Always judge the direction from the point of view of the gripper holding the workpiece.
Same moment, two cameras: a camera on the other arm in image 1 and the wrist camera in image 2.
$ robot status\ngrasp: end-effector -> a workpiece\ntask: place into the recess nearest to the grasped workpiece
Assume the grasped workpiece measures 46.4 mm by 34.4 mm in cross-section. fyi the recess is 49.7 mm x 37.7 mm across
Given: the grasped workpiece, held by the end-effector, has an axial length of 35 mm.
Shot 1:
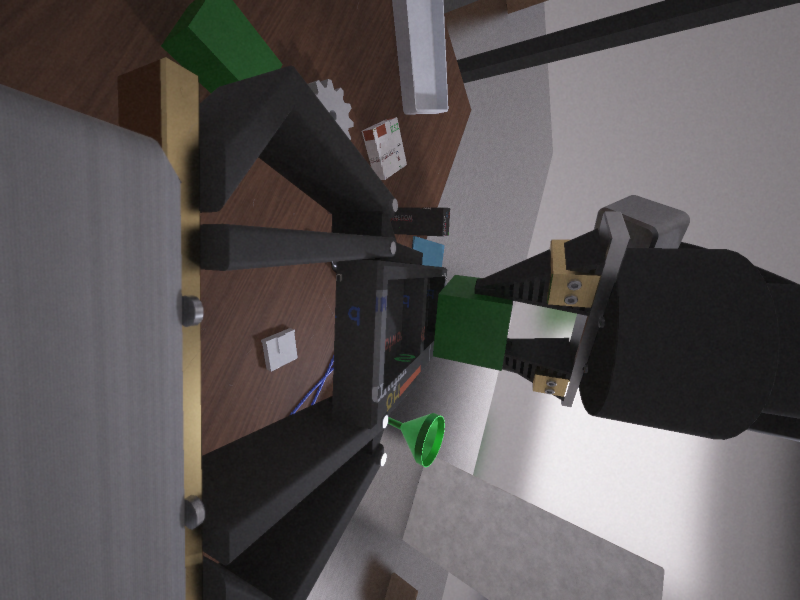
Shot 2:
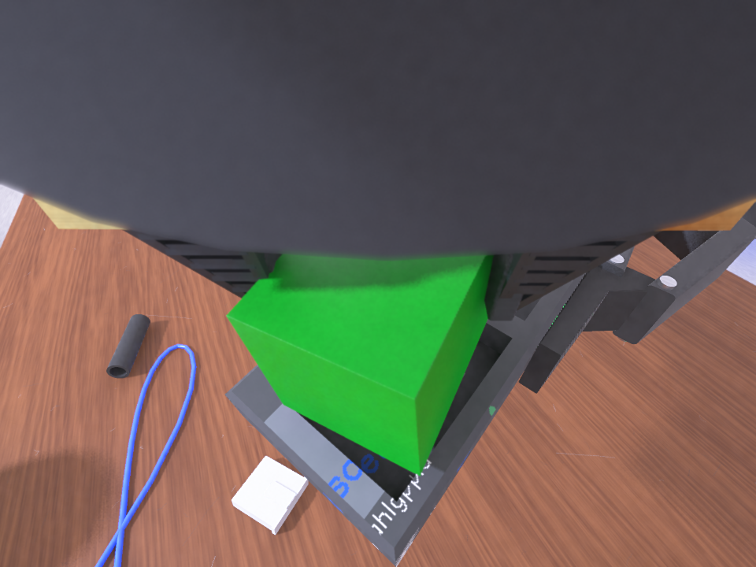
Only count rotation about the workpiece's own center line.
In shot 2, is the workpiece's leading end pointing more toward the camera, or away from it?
Away
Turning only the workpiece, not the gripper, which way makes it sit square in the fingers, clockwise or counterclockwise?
Counterclockwise
